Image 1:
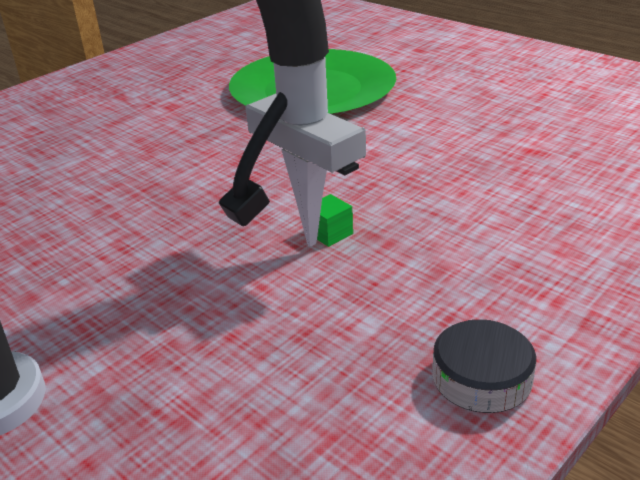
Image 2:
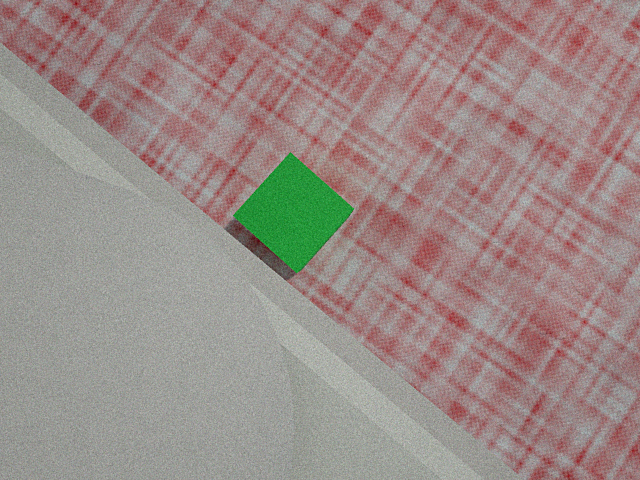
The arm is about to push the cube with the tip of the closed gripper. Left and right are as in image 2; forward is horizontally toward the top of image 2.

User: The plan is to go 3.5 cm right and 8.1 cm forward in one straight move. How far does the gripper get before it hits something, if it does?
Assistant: About 1.2 cm
